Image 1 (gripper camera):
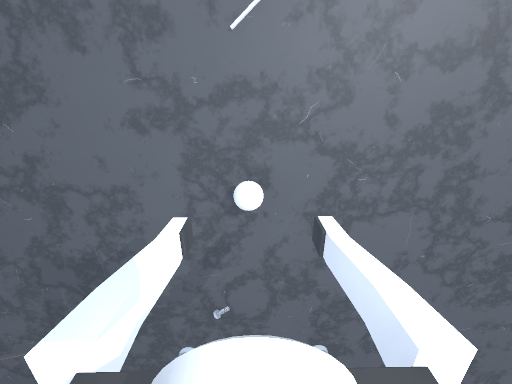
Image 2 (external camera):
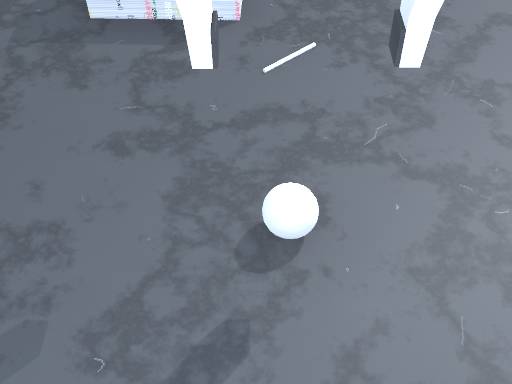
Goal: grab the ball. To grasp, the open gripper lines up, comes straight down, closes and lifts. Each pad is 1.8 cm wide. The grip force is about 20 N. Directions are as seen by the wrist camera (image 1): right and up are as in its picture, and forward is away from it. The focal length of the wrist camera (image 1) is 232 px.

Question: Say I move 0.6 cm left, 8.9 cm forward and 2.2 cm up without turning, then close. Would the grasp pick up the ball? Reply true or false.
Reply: true

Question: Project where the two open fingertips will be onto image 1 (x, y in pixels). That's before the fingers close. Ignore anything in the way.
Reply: [210, 194] and [286, 194]

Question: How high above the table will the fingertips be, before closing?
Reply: 1.9 cm

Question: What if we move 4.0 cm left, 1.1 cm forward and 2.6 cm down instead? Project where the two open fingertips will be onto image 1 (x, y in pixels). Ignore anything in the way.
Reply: [142, 262] and [254, 261]

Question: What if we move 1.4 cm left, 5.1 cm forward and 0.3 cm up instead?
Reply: [191, 216] and [283, 215]
